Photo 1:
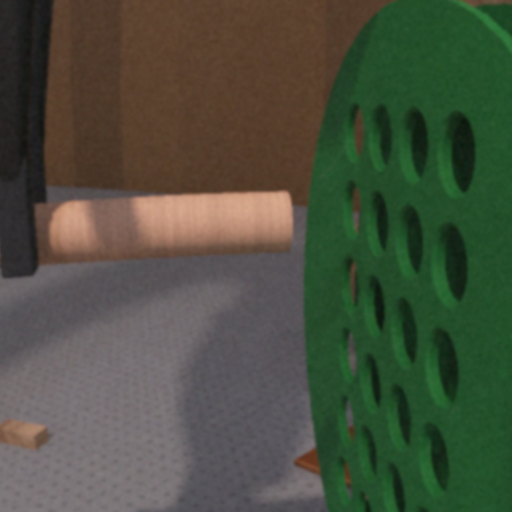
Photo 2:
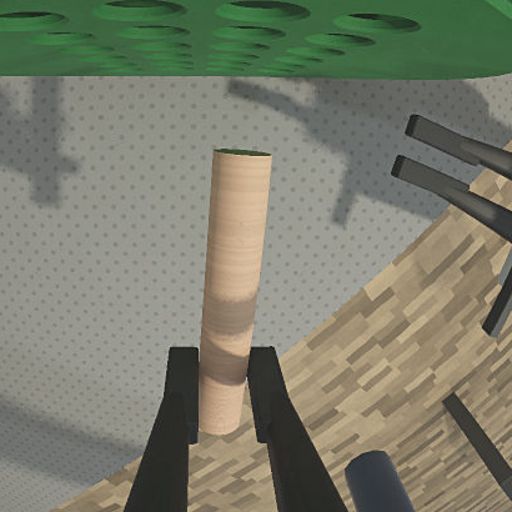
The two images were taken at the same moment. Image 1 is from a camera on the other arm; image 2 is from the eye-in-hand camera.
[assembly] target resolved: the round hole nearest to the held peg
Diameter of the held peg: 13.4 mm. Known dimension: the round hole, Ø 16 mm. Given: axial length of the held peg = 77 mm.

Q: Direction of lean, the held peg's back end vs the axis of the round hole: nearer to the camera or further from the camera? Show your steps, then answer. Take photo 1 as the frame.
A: If it were straight, the held peg would be seen about 78° from end-on
It's seen about 81° from end-on
Its back end leans 81 - 78 = 3° further from the camera, so its tip points nearer to the camera
Answer: further
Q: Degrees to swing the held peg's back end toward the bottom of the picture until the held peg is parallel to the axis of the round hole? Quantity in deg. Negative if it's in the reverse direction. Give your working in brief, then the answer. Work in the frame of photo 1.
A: Tip at (287, 222)
50 mm back along its center line: (59, 233)
If it were straight, that would be at (58, 235)
The difference has a component of 2.4 px toward the top of the picture
At about 4.65 px/mm, that's 2.4 / 4.65 = 0.5 mm
Its back end leans asin(0.5 / 50) = 1° that way, so its tip points toward the bottom of the picture
Answer: 1
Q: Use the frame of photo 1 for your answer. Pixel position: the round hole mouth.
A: (408, 242)
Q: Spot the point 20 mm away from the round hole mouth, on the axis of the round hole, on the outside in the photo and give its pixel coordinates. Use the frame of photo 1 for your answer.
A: (324, 244)
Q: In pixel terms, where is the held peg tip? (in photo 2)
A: (242, 152)
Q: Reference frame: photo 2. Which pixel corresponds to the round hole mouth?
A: (248, 33)
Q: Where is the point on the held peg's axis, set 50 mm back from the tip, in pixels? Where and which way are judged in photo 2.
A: (225, 344)
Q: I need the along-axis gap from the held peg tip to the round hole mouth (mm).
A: 28.2 mm
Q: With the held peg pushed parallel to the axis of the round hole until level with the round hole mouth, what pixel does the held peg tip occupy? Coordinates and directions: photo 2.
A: (244, 29)
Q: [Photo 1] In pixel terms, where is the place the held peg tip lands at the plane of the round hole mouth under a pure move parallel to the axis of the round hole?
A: (407, 218)
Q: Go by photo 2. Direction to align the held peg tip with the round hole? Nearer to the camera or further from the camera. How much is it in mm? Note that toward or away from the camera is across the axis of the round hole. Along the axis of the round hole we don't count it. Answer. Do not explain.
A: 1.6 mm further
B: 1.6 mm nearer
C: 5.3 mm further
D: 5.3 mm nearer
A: C
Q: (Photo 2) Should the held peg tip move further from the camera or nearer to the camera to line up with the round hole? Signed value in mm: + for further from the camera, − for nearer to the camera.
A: 5.3
